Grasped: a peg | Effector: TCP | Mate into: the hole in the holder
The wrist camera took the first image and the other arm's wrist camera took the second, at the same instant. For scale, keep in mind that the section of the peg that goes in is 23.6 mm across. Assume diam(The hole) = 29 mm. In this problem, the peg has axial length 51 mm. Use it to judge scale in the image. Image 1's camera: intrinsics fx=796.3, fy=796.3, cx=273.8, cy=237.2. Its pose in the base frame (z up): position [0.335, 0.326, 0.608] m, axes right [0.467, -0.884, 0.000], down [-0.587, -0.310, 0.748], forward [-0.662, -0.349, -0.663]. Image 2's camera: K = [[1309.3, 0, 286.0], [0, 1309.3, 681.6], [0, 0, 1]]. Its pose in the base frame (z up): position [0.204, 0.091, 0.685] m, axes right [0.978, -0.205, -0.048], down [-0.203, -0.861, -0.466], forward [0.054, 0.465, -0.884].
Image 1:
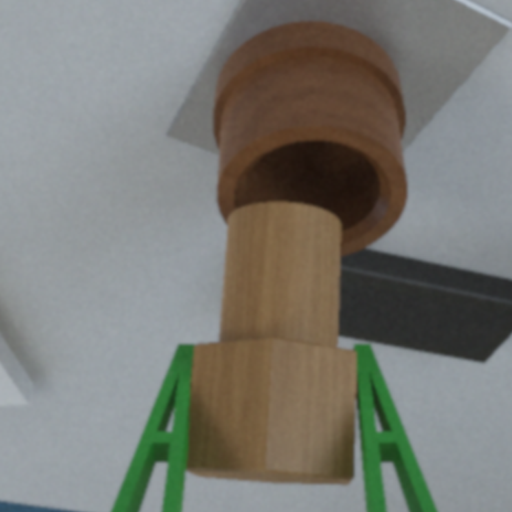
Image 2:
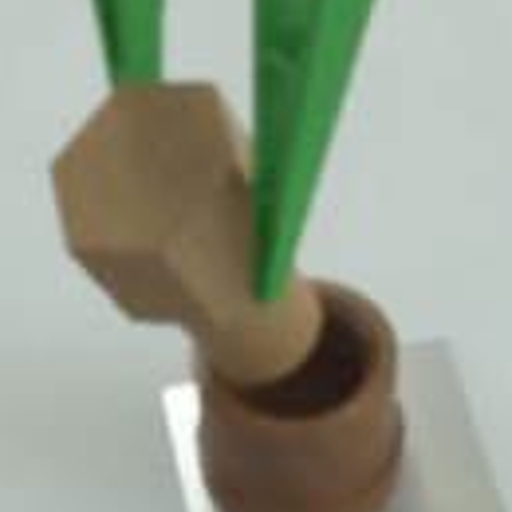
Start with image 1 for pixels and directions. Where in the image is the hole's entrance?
[312, 198]
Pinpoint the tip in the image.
[284, 223]
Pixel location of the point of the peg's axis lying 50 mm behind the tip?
[271, 472]
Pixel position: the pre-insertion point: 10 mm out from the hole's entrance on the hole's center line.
[313, 234]
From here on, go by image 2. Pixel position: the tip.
[262, 327]
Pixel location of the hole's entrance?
[294, 353]
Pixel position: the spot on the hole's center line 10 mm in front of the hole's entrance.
[291, 317]
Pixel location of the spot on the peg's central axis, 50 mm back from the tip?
[142, 169]
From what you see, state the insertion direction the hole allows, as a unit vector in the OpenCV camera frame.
[0.05, 0.47, 0.88]
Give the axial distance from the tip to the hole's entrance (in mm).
4.5 mm
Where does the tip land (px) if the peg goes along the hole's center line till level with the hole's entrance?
[263, 344]
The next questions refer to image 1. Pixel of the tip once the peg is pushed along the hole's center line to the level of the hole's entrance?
[284, 208]
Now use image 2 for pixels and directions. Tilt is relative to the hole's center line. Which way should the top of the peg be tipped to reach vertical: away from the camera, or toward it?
away
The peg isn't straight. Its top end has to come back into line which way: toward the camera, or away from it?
away
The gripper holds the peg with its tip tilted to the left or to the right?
The tip is tilted to the right.
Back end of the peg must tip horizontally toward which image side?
Right
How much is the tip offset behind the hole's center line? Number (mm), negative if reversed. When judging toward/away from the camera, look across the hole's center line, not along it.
+3.1
